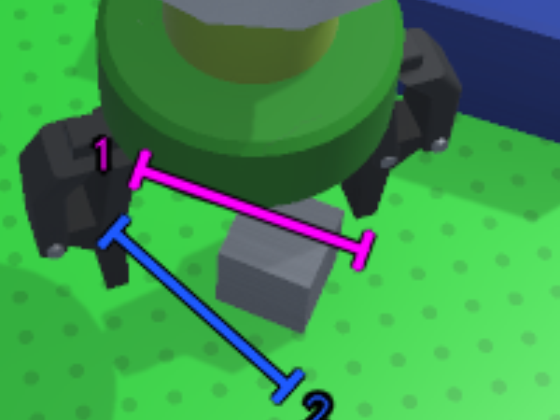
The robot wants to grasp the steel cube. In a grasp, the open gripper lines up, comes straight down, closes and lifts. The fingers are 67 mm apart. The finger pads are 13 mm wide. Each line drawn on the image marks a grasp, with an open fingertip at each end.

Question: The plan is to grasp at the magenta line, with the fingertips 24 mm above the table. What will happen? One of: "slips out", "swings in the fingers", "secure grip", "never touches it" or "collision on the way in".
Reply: secure grip
